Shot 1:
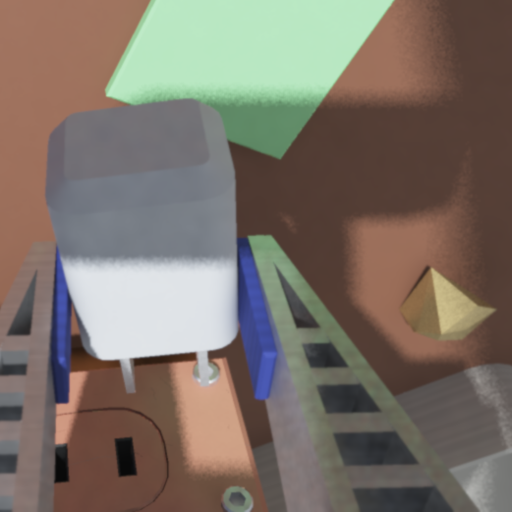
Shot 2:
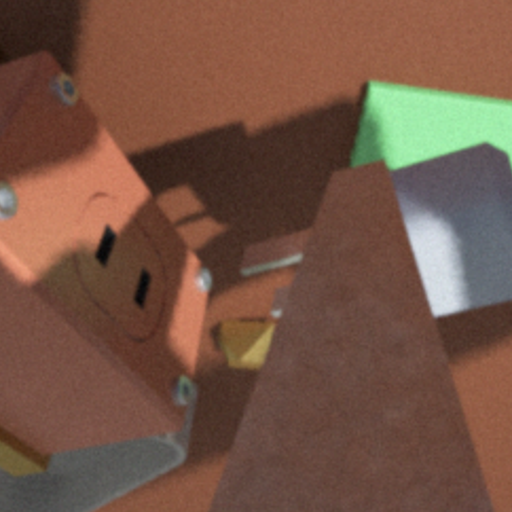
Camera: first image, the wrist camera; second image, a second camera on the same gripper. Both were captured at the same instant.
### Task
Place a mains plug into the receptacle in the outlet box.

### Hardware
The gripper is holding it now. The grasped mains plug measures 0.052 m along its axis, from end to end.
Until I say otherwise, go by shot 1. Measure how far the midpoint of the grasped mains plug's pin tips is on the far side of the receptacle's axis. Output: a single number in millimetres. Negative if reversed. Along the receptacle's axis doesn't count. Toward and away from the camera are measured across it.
+3
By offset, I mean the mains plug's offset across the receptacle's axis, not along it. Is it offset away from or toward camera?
Away
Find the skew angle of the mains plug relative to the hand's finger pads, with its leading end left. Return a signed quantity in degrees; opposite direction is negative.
-7
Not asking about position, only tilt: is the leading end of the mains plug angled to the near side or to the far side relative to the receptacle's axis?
far side
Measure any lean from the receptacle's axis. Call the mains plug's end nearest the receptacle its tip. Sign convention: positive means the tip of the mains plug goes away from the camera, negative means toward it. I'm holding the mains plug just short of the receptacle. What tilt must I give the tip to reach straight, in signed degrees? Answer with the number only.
-3
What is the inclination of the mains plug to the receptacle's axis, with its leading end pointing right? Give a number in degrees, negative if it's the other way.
+5
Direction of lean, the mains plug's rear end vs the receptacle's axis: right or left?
left
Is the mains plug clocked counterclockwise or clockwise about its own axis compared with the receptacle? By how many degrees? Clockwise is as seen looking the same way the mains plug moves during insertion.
clockwise, 4 degrees
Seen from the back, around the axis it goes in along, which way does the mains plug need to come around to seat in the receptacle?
Counterclockwise
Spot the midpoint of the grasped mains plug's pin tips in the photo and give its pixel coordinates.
(166,375)
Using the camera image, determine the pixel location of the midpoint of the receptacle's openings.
(92,459)
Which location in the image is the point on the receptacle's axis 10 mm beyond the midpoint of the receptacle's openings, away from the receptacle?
(89,428)
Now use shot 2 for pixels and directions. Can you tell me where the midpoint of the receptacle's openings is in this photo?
(125,267)
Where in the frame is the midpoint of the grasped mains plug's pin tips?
(258,282)
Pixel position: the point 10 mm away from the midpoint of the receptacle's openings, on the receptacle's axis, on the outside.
(173,255)
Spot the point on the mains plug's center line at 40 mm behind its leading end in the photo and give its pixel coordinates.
(457,231)
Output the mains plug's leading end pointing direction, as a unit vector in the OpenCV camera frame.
[-0.92, 0.27, 0.29]
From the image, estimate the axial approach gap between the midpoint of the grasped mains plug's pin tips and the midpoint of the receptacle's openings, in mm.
21 mm
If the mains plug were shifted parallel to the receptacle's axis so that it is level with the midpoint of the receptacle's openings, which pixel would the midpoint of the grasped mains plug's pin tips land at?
(165,303)
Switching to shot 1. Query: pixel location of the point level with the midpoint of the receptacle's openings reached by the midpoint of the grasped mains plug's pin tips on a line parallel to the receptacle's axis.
(165,443)
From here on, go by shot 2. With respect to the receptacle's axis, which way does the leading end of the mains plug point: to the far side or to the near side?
far side
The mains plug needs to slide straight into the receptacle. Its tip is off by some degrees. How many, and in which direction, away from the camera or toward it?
6 degrees, away from the camera.
